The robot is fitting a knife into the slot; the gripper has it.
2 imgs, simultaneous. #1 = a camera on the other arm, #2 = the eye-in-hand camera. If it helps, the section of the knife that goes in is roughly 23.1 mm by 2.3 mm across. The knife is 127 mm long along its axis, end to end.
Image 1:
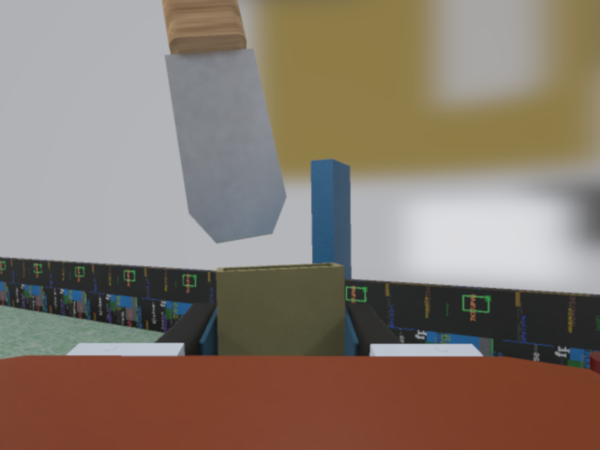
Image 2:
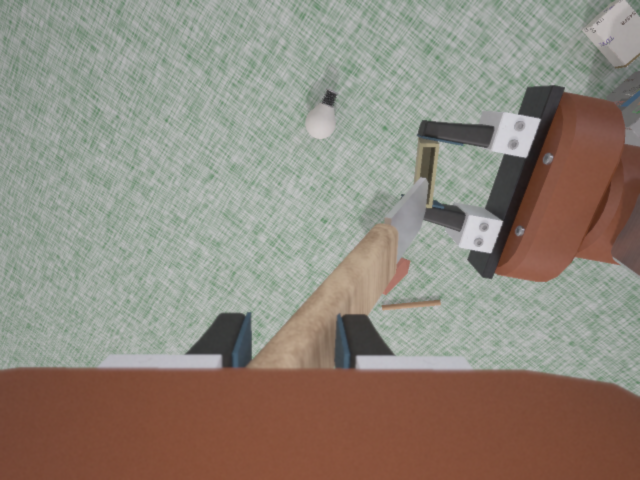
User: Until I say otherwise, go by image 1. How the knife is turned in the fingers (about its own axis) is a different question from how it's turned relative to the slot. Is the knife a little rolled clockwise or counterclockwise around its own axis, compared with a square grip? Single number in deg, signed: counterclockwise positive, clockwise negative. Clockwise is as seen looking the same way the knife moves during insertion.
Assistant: +5
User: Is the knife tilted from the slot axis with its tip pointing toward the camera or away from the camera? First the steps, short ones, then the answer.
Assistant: If it were straight, the knife would be seen about 88° from end-on
It's seen about 104° from end-on
Its rear end leans 104 - 88 = 16° away from the camera, so its tip points toward the camera
Answer: Toward
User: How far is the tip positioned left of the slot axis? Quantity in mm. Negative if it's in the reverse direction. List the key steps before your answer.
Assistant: Tip at (245, 238), slot at (279, 266)
Gap along the axis ≈ 7.1 mm
Pushed straight in, it lands at (245, 268)
Its miss has a component of 33.9 px left
Scale that way ≈ 4.27 px/mm
Offset = 33.9 / 4.27 = 7.9 mm
Answer: +7.9
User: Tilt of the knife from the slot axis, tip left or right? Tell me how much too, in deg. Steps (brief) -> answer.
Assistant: Tip at (245, 238)
50 mm back along its center line: (211, 58)
If it were straight, that would be at (239, 21)
The difference has a component of 34.3 px left
At about 4.09 px/mm, that's 34.3 / 4.09 = 8.4 mm
Its rear end leans asin(8.4 / 50) = 10° that way, so its tip points right
Answer: Right, 10 deg
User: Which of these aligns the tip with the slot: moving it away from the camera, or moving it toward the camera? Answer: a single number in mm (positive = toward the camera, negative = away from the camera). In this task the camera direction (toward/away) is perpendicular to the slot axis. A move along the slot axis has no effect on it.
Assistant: -1.1
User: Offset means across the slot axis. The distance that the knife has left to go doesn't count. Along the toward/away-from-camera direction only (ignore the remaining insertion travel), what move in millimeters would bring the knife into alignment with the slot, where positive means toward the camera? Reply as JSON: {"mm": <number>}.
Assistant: {"mm": -1.1}
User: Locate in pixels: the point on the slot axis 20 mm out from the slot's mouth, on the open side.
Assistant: (277, 182)
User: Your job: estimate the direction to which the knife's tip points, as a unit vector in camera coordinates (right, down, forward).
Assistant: [0.21, 0.95, -0.24]
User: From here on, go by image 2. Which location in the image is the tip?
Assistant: (425, 197)
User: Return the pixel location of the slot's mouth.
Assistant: (426, 176)
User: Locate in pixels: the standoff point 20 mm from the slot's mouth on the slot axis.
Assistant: (428, 185)
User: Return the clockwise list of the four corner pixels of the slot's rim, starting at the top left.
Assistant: (423, 146), (435, 147), (428, 204), (416, 203)
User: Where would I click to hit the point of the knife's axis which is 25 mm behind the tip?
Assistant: (408, 218)
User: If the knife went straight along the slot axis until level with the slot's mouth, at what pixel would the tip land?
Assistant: (424, 193)
